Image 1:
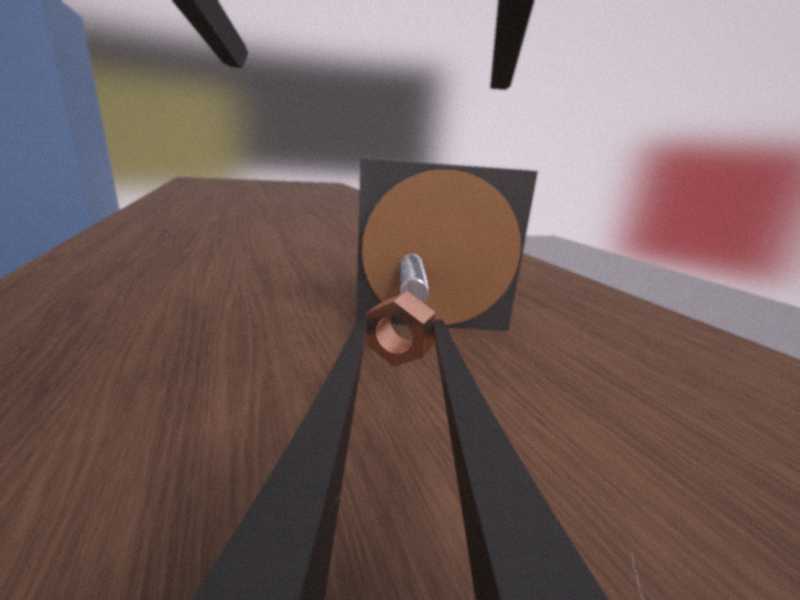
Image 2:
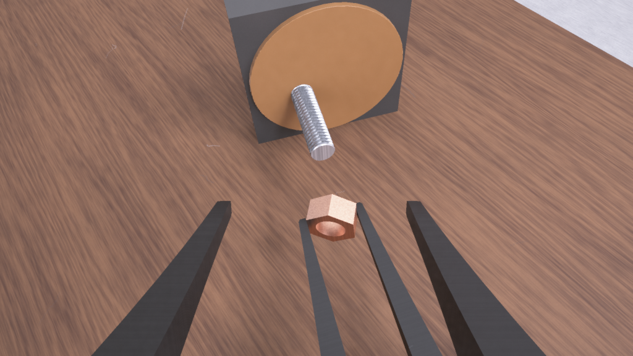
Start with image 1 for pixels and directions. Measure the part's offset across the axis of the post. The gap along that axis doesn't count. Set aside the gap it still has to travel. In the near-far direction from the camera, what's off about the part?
It's too near the camera.
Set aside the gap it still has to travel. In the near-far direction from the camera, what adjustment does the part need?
Move it farther from the camera.
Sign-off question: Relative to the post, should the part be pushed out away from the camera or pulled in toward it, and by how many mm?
Out away from the camera, 0.9 mm
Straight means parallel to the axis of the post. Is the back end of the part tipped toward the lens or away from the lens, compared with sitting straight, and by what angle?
Toward the lens, 3°
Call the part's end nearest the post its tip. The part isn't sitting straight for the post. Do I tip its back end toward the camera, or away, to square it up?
Away
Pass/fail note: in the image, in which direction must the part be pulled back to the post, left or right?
Right
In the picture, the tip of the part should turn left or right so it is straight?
left
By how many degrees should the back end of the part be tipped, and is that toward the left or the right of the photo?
25°, toward the right.
